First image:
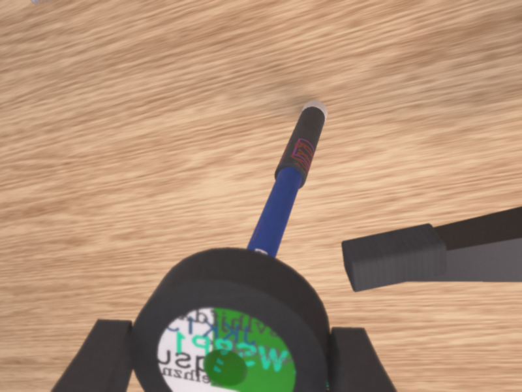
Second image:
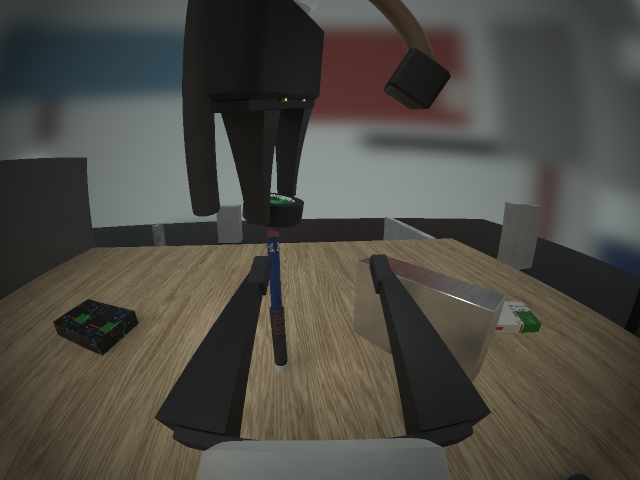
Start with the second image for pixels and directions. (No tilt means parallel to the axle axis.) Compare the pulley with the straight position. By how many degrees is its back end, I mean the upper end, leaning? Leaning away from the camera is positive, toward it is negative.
-7°
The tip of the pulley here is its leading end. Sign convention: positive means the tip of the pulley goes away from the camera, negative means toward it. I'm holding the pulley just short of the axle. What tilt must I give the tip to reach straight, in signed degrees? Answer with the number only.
-7
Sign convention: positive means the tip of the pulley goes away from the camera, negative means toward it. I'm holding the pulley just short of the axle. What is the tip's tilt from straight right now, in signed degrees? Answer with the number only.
7
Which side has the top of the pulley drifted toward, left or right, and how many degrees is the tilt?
Right, 8°
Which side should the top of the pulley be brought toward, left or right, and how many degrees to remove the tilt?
Left, 8°
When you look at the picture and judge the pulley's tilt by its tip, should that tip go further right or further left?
The tip should go further right.
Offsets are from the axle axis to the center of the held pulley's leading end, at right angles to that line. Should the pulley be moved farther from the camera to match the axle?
Yes
